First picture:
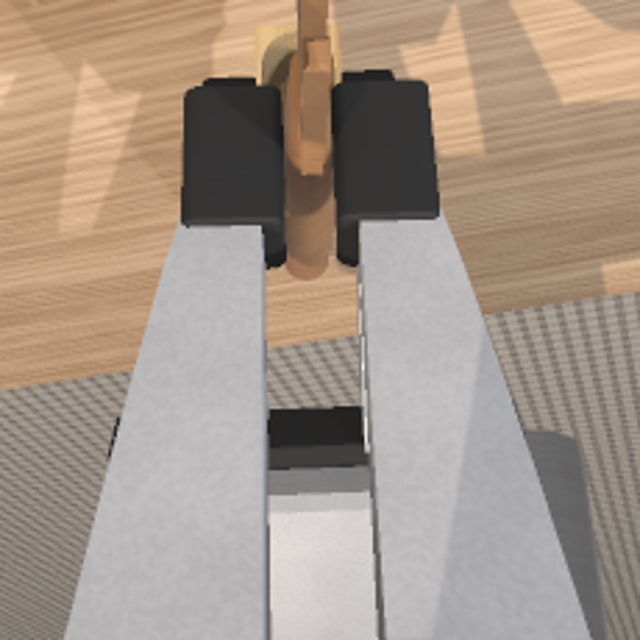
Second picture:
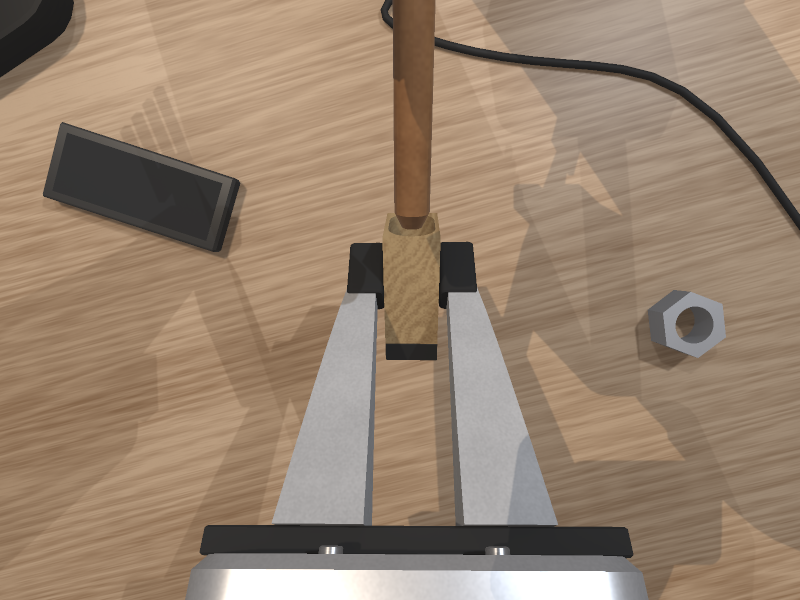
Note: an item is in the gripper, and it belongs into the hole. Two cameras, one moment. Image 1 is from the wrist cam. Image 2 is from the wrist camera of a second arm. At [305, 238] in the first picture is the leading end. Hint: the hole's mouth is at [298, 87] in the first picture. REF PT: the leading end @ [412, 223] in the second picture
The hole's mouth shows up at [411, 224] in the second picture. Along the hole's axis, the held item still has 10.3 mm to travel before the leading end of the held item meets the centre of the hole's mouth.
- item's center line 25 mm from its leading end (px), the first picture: [305, 217]
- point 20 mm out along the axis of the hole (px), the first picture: [297, 58]
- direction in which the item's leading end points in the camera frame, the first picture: [0.02, 0.15, 0.99]
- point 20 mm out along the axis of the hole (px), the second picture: [412, 158]
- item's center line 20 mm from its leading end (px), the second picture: [412, 136]
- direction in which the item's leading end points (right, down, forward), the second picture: [0.00, 0.89, 0.46]
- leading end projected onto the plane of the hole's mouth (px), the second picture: [411, 262]
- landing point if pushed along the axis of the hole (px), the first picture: [305, 246]
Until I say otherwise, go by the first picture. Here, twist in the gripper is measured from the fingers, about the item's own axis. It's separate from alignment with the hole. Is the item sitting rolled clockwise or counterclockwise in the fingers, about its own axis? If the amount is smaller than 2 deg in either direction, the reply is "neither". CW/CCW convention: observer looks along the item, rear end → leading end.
neither
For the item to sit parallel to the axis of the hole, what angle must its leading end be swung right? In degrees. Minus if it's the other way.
0
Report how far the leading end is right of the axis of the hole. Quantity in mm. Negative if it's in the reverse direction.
1
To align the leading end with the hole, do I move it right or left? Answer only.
left
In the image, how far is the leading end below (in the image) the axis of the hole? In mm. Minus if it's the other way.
32
